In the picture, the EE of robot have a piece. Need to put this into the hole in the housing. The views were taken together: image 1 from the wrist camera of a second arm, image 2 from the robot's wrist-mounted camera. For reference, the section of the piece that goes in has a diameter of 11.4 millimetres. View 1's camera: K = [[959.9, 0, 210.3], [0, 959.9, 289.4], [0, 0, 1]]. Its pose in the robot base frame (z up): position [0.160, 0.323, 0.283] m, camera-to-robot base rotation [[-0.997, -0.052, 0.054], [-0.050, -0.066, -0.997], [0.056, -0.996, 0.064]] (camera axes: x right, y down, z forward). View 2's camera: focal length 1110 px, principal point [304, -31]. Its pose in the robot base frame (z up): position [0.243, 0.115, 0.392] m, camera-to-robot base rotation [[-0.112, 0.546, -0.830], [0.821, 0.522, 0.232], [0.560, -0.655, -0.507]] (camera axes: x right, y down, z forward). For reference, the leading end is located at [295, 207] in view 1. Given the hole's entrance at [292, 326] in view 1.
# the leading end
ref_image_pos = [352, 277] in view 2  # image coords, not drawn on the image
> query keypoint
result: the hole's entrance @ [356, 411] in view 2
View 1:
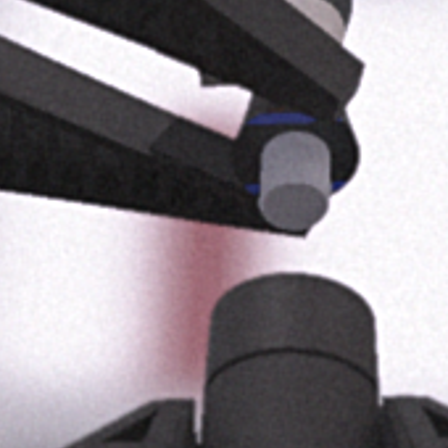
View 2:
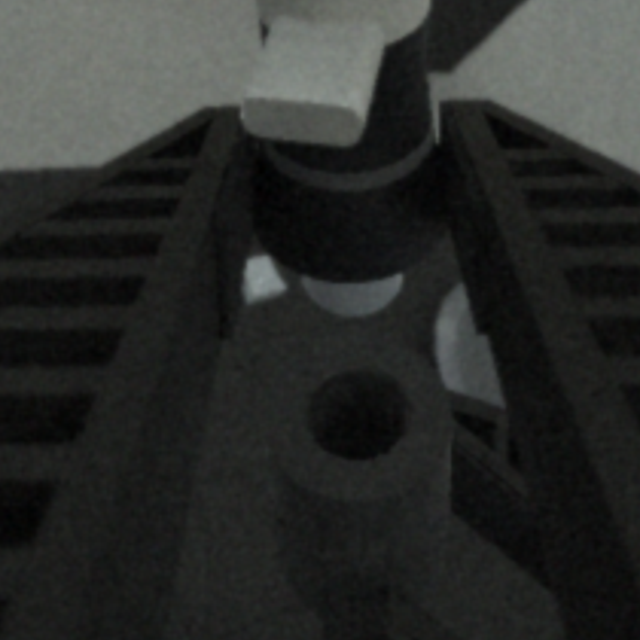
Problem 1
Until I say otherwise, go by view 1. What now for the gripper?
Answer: It's lined up and straight, so slide it straight in.
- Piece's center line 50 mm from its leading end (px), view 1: [297, 28]
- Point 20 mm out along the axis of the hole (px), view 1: [294, 228]
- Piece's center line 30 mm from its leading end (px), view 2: [345, 74]
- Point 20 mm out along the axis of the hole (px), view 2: [353, 306]
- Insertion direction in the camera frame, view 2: [0.05, 0.83, 0.55]
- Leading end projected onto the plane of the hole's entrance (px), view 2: [356, 410]
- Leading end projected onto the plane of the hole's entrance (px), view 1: [292, 326]
